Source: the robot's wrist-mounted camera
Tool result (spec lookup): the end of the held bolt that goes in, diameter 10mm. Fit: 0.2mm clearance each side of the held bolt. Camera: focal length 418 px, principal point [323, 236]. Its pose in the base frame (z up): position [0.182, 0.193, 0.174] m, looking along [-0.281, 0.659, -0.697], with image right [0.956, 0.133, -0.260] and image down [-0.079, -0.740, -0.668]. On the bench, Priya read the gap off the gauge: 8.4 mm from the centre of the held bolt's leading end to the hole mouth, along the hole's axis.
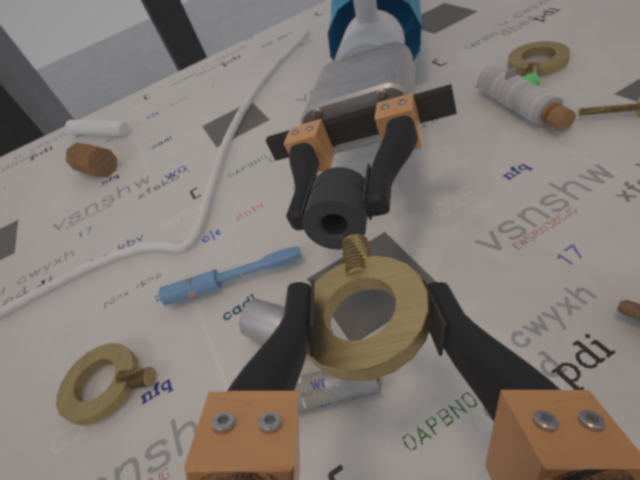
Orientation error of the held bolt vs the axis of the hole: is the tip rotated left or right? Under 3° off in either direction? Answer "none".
Left

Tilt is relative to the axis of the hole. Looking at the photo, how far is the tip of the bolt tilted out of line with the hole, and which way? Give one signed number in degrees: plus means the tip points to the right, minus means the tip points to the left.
-10°

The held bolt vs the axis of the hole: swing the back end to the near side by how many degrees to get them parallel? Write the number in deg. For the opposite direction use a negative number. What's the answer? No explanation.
-1

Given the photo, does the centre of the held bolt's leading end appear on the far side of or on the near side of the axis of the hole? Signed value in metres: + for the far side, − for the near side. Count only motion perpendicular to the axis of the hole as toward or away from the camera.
-0.001

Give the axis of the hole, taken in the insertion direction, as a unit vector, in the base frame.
[0.00, 0.99, -0.10]

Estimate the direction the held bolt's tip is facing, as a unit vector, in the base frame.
[-0.16, 0.98, -0.06]

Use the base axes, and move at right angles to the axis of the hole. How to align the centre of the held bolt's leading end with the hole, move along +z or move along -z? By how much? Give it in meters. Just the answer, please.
0.002 m +z

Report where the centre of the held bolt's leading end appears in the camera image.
[355, 243]

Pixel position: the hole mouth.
[333, 226]

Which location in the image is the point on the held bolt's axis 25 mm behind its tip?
[360, 298]

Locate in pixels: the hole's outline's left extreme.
[320, 224]

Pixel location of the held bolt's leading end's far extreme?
[353, 253]

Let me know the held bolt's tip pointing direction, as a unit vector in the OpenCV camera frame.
[-0.01, -0.68, 0.74]

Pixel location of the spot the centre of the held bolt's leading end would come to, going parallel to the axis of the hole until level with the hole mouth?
[357, 228]
